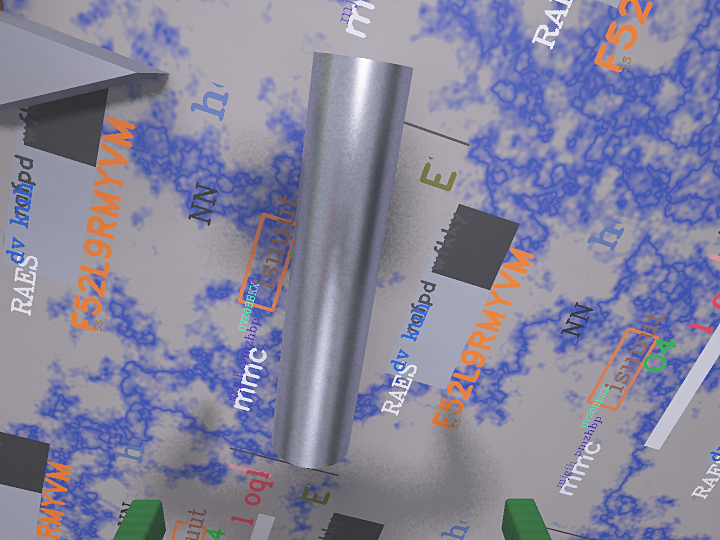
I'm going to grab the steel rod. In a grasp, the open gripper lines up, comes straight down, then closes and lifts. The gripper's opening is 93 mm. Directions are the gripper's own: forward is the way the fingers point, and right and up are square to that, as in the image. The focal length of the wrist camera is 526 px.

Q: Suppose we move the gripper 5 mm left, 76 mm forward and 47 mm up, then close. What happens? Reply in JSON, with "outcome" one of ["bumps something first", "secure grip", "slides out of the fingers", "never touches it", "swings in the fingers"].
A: {"outcome": "secure grip"}
